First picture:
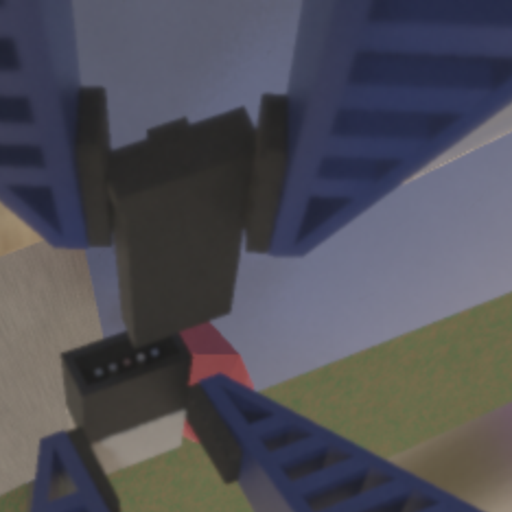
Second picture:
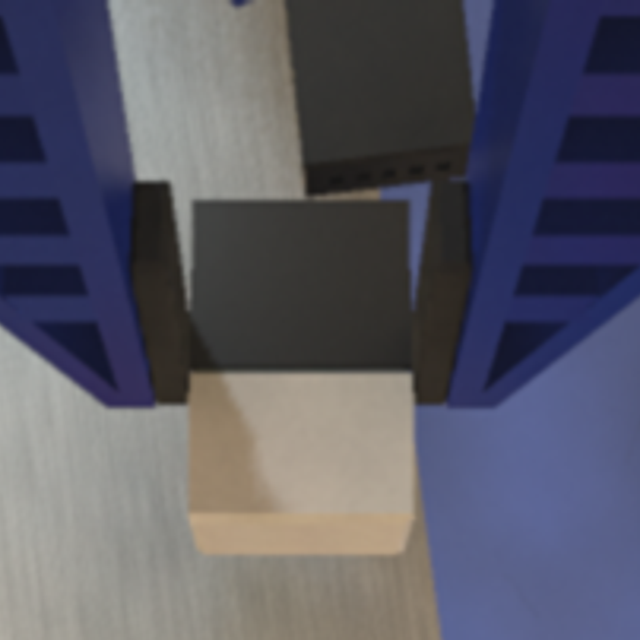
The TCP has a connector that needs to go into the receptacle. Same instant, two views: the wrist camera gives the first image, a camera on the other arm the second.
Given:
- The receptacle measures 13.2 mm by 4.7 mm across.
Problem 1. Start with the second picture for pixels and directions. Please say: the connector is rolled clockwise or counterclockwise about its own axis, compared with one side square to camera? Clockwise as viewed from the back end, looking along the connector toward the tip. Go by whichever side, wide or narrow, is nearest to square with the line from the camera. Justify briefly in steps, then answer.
Across its tip, its midline runs from (304, 184) to (476, 162)
Square to the camera, that would run from (304, 189) to (476, 158)
So it's rolled about 6° counterclockwise
Answer: counterclockwise

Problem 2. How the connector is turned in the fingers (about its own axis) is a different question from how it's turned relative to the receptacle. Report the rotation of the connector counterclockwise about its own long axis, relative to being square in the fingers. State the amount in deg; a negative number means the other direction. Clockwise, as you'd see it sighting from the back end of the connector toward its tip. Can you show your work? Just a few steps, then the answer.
Across its tip, its midline runs from (304, 184) to (476, 162)
Square in the fingers, that would run from (312, 202) to (472, 143)
So it's rolled about 24° counterclockwise
Answer: 24

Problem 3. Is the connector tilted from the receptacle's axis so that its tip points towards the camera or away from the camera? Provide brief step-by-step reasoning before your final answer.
Tip at (389, 173)
10 mm back along its center line: (375, 42)
If it were straight, that would be at (388, 52)
The difference has a component of 12.3 px towards the camera
At about 10.22 px/mm, that's 12.3 / 10.22 = 1.2 mm
Its back end leans asin(1.2 / 10) = 7° that way, so its tip points away from the camera
Answer: away

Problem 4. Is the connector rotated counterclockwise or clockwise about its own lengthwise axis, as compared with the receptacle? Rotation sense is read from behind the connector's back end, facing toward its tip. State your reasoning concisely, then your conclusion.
Across its tip, its midline runs from (304, 184) to (476, 162)
Matched to the receptacle, that would run from (304, 182) to (475, 164)
So it's rolled about 3° clockwise
Answer: clockwise

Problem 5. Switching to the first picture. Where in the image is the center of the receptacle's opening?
(127, 355)

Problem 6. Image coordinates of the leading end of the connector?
(176, 317)

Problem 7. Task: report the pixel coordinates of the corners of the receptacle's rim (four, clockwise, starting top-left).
(72, 357), (165, 325), (180, 352), (87, 386)

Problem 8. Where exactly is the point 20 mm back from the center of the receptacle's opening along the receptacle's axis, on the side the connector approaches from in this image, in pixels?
(128, 242)

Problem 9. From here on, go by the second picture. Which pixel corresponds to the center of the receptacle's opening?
(300, 230)

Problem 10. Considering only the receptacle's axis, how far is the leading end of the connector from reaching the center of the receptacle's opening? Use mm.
4.6 mm

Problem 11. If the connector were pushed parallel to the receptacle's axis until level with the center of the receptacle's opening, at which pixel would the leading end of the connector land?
(390, 230)

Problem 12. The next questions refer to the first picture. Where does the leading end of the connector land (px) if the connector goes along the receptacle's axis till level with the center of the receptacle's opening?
(174, 339)

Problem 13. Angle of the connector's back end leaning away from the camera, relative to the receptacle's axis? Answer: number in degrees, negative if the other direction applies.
-9
